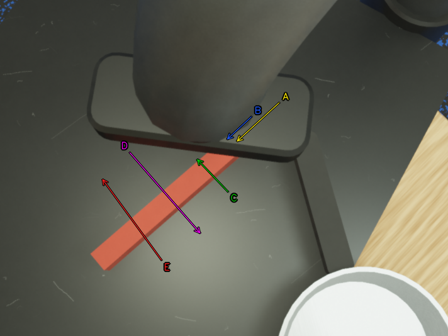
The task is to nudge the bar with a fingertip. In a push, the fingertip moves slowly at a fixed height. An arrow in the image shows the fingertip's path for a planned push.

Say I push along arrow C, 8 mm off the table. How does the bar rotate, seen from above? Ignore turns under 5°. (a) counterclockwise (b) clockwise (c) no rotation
a
